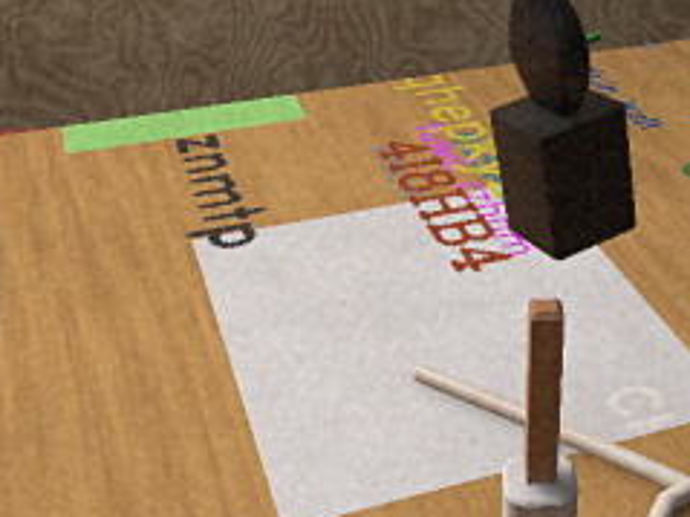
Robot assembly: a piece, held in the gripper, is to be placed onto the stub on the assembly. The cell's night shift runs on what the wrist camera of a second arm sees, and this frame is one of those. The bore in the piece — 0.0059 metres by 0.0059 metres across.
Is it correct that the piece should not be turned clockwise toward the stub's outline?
No

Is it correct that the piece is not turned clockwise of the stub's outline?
Yes

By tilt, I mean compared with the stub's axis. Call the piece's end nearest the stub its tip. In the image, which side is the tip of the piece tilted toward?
Right

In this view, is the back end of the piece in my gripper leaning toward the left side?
Yes

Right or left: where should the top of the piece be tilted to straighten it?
right

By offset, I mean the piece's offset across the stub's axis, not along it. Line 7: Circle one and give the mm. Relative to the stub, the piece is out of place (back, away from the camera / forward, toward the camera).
Back, away from the camera, 6 mm

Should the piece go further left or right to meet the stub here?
left
